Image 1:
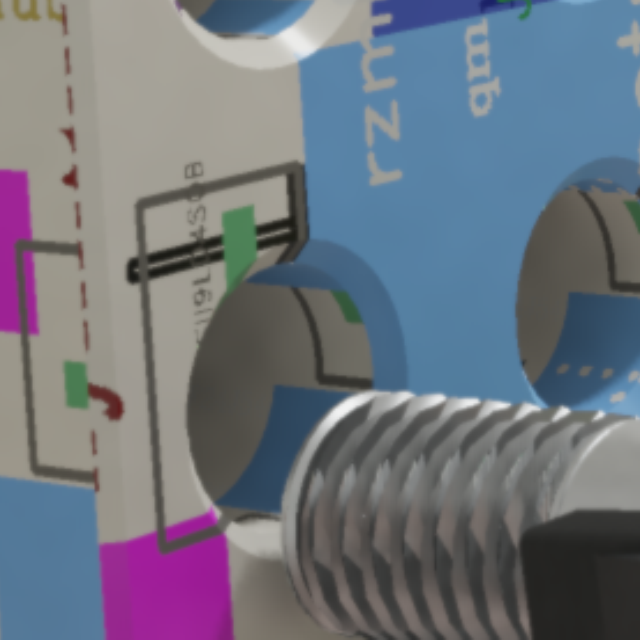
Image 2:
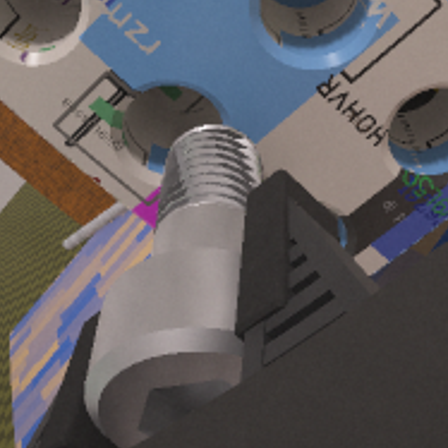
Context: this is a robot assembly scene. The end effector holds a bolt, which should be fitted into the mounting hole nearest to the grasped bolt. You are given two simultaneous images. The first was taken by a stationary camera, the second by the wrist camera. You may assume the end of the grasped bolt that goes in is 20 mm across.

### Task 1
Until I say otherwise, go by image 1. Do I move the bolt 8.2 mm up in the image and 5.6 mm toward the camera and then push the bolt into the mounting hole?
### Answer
Yes. It's already straight, so go ahead.
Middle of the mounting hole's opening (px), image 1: (300, 398)
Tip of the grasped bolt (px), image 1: (359, 511)
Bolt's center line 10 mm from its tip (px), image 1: (453, 524)
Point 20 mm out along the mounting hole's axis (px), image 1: (491, 420)
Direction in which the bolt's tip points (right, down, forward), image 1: [-0.83, 0.02, 0.56]
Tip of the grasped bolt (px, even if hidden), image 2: (214, 164)
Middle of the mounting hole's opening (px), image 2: (171, 136)
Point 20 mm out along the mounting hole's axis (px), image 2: (162, 190)
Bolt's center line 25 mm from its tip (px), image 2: (210, 239)
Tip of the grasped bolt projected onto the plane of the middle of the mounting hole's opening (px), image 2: (214, 157)
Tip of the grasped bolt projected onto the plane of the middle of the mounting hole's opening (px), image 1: (332, 507)
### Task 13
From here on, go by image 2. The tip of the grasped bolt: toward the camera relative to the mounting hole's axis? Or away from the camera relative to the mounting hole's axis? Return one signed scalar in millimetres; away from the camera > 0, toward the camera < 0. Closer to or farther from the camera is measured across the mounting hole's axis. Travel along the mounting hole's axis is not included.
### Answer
3.7
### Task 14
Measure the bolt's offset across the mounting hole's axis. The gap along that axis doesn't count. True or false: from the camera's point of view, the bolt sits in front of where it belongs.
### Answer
False
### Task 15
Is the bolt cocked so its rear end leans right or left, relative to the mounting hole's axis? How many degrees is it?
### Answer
0 deg
